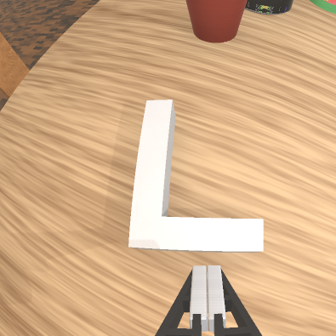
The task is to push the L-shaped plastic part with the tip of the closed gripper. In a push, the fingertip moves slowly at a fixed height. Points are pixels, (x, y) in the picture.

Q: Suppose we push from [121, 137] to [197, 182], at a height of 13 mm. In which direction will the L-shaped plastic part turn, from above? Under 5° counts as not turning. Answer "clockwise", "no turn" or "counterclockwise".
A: clockwise
